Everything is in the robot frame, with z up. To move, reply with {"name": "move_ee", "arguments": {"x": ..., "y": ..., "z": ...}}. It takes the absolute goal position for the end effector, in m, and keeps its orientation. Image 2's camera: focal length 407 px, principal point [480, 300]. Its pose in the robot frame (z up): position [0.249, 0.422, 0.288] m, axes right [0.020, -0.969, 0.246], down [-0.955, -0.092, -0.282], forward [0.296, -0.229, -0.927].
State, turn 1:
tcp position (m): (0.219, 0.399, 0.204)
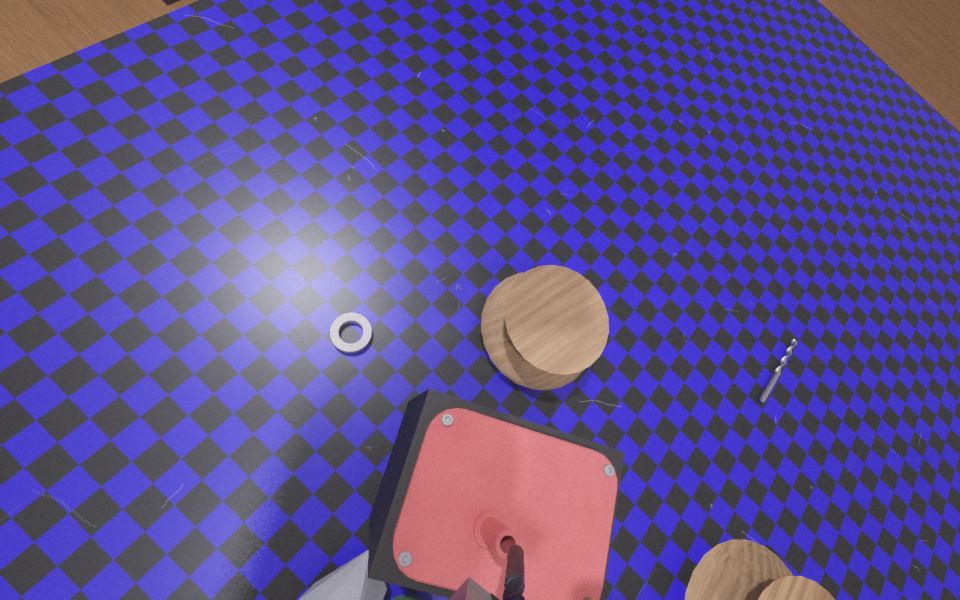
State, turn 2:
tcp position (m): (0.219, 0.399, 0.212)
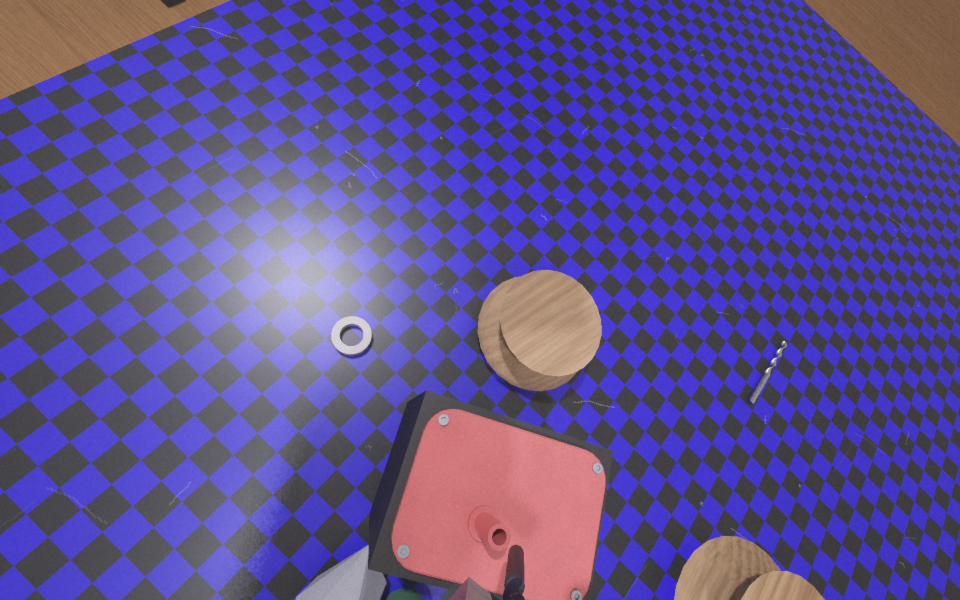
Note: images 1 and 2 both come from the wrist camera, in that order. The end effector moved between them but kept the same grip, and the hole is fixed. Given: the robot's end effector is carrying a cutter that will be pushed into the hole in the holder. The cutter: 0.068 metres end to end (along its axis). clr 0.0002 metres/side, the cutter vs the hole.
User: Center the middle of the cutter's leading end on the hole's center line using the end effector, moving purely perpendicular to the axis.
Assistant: {"name": "move_ee", "arguments": {"x": 0.220, "y": 0.399, "z": 0.212}}
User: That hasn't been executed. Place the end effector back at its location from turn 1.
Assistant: {"name": "move_ee", "arguments": {"x": 0.219, "y": 0.399, "z": 0.204}}
